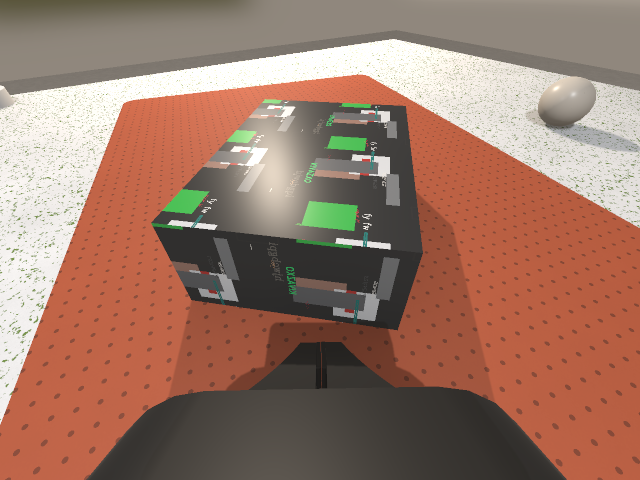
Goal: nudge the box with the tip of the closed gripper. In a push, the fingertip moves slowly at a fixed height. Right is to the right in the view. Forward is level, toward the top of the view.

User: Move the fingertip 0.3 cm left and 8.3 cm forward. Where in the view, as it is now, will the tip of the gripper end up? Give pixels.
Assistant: [315, 231]

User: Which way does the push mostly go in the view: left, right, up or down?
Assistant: up

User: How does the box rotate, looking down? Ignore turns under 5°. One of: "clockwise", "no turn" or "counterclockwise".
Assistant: no turn

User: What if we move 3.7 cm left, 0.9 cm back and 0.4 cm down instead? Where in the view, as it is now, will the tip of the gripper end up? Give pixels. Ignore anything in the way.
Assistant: [234, 382]
